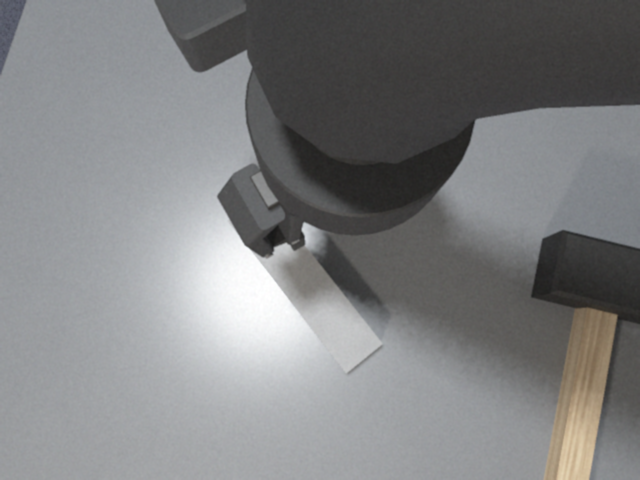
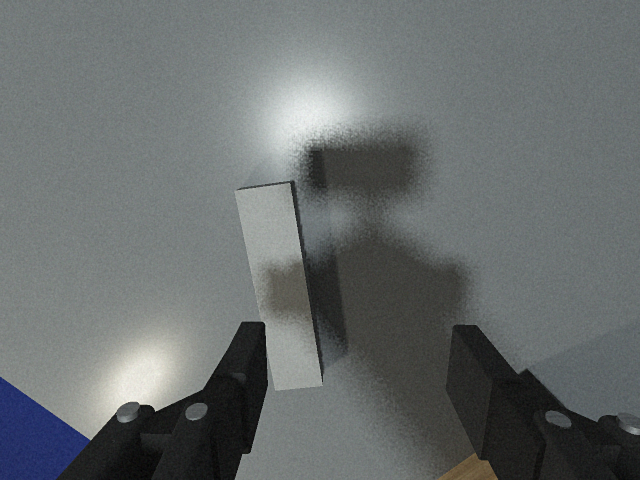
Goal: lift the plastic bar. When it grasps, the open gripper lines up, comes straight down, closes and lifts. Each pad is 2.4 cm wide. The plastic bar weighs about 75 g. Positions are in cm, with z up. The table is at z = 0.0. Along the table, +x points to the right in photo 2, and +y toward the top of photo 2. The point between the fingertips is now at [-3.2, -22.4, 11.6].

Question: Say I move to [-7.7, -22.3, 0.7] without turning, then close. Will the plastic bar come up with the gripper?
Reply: Yes.
